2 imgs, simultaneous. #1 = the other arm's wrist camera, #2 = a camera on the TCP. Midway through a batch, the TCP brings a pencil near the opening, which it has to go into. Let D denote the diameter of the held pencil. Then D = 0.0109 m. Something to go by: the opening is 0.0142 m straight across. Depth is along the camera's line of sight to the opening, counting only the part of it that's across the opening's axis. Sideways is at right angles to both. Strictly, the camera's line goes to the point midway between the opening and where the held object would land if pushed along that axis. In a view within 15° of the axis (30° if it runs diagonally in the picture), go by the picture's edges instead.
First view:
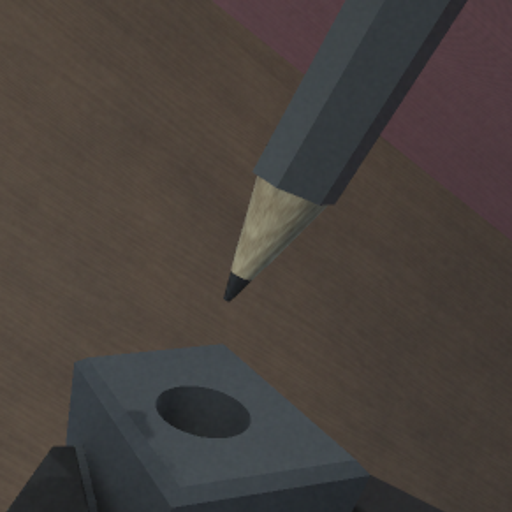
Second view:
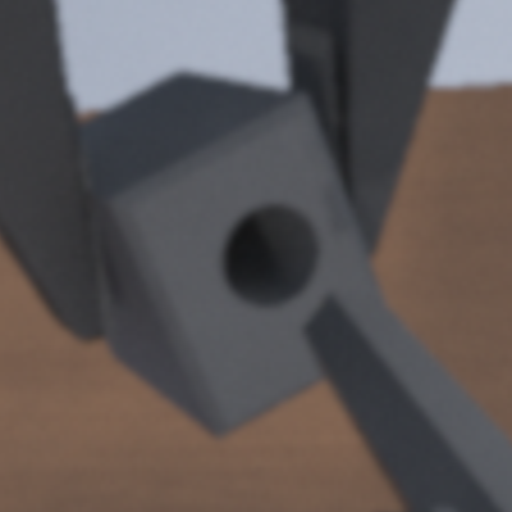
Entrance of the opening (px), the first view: (202, 410)
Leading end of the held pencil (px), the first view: (226, 299)
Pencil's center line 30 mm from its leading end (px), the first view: (369, 59)
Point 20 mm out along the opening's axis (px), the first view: (235, 286)
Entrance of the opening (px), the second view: (270, 256)
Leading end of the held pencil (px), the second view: (325, 302)
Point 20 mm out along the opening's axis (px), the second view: (336, 285)
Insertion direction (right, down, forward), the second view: [-0.28, -0.32, 0.90]
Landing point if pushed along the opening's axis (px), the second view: (270, 276)
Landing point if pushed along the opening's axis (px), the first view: (200, 400)
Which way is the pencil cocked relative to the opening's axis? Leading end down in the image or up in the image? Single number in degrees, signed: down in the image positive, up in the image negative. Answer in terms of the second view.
-7
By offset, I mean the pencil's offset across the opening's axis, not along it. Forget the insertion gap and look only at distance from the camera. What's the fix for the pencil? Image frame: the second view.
Move it toward the camera.
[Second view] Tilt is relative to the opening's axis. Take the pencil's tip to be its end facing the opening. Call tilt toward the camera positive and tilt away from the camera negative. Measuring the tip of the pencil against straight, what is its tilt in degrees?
-14°
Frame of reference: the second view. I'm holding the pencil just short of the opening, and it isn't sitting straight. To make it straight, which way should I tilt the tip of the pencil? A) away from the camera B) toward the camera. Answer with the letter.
B
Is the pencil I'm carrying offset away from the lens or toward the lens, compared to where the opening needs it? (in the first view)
It's offset away from the lens.
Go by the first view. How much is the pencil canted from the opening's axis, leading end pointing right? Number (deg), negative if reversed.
-16
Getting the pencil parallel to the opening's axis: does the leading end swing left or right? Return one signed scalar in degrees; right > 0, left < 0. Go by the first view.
+16
